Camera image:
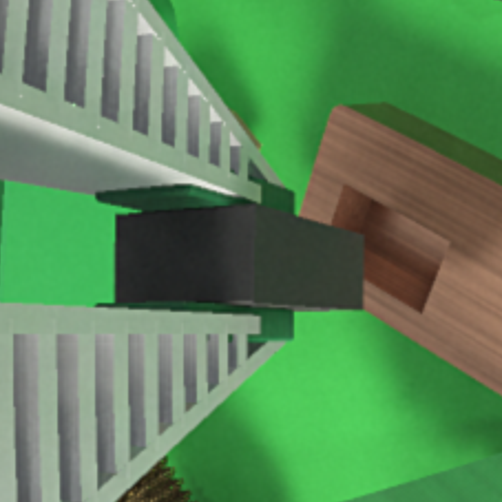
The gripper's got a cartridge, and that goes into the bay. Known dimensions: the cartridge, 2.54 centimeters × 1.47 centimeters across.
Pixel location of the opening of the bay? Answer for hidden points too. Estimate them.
(382, 247)
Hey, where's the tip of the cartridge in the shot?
(305, 274)
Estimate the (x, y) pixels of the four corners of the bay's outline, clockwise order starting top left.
(344, 183), (450, 242), (421, 314), (321, 253)
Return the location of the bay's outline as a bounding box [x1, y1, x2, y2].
[321, 183, 450, 314]
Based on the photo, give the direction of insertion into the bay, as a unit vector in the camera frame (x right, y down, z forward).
[0.54, -0.25, 0.80]
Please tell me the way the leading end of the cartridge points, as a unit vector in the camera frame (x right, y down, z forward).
[0.34, 0.00, 0.94]
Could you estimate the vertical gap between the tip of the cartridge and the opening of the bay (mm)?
25 mm
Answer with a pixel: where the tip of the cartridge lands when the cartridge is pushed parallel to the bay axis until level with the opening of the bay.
(372, 252)
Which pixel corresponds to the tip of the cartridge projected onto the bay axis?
(315, 270)
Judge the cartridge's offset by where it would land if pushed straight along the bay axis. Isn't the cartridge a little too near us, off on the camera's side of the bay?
No
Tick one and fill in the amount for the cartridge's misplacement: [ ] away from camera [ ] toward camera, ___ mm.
Away from camera, 3 mm
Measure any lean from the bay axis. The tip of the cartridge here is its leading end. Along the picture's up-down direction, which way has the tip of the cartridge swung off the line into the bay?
Downward
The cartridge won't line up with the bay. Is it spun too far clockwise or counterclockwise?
It's spun 29° too far counterclockwise.
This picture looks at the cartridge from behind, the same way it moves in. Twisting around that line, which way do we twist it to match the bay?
Clockwise.
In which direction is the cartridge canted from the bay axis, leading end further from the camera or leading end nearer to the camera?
Further
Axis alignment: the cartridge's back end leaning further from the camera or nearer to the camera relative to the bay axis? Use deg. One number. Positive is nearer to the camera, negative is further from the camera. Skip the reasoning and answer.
17
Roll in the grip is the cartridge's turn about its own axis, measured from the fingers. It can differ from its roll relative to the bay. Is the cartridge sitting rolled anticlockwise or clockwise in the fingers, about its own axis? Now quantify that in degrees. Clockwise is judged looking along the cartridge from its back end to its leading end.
0 deg
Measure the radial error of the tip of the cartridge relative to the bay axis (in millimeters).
3 mm
